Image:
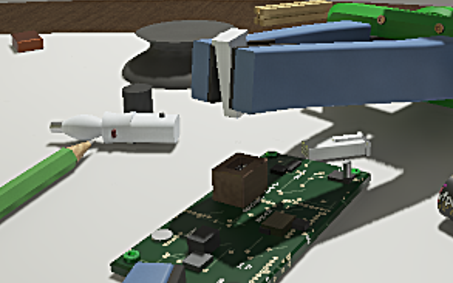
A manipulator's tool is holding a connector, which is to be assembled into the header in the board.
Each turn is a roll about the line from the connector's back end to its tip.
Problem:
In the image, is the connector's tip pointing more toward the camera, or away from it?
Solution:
away

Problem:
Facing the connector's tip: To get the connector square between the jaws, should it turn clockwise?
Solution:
no
